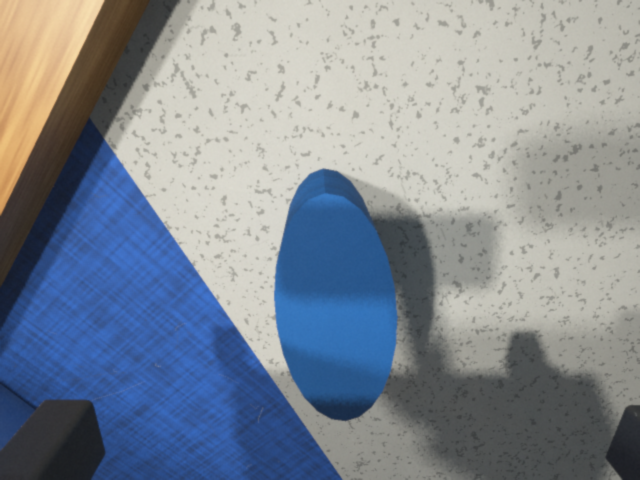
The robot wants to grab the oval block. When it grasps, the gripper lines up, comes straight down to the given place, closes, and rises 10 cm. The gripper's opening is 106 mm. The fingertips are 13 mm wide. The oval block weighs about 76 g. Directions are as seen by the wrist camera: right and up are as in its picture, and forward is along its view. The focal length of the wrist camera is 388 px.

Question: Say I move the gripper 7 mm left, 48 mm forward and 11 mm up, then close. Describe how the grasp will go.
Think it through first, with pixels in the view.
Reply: Open fingertips: [161, 324] and [481, 328]
Their height above the table: 29 mm
Way in: clear.
The fingers overlap it by 5 mm from their tips.
Width at the pads: 38 mm
Once gripped, the pads press on it head-on.
Weight: about 76 g
Center of mass: [334, 294], 5 mm horizontally from the middle of where it's gripped
The pads can hold that.
Answer: It's held firmly, and lifts cleanly.
